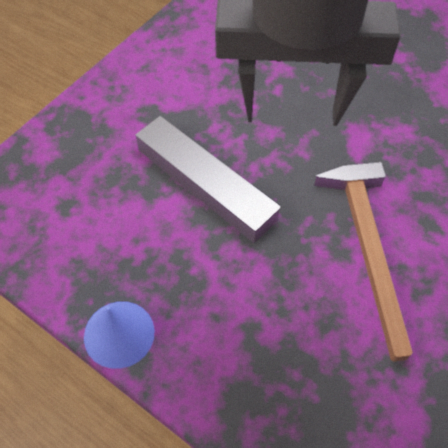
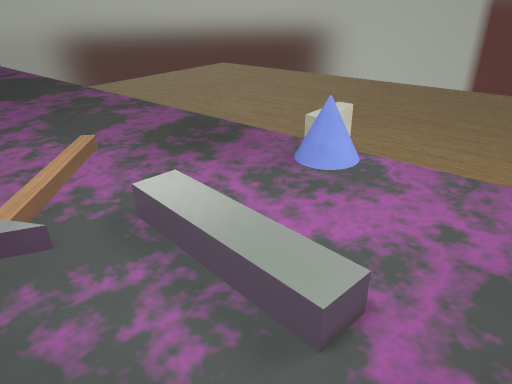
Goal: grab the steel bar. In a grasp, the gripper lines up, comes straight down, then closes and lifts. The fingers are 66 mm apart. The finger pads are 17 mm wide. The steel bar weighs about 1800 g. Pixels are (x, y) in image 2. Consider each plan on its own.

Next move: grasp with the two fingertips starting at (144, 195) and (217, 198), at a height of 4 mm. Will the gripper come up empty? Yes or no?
Yes

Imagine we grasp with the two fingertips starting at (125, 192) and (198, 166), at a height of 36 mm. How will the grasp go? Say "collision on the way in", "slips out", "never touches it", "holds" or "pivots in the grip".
never touches it
